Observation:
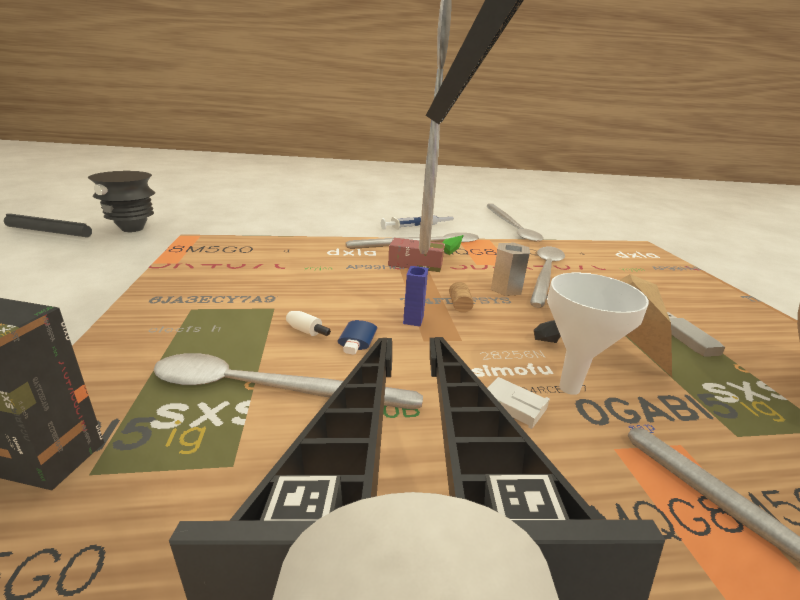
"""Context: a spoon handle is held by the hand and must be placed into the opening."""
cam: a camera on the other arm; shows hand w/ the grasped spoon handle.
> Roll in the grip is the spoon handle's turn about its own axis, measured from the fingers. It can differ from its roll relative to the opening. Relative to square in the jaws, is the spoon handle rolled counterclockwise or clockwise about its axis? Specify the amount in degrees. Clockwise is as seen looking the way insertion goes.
Hard to tell from this view: probably between 19 deg clockwise and 10 deg counterclockwise. I'd look again from closer, or from another side.
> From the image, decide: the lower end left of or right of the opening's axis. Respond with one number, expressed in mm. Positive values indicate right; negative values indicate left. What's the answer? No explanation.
3.1
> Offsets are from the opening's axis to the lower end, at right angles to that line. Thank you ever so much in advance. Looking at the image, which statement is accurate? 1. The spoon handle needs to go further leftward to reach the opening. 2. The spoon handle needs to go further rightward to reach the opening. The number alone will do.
1
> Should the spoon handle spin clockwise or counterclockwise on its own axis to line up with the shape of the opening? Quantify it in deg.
Hard to tell from this view: somewhere between 24 deg clockwise and 5 deg counterclockwise. A closer look or another angle would help.
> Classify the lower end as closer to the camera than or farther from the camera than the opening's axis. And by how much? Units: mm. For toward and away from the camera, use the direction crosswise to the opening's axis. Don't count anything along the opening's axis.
2.5 mm farther
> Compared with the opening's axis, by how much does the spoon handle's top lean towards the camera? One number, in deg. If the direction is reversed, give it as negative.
0
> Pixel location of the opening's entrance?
(417,271)
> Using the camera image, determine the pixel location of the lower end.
(423,252)
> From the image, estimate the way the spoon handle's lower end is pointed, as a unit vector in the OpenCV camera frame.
[-0.06, 0.89, 0.45]
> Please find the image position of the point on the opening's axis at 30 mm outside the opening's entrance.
(421,228)
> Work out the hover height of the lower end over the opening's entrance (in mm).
13.1
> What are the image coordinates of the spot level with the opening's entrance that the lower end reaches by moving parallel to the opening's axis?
(422,270)
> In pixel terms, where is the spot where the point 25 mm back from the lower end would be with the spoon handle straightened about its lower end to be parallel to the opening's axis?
(427,216)
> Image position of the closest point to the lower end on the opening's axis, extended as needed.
(419,253)
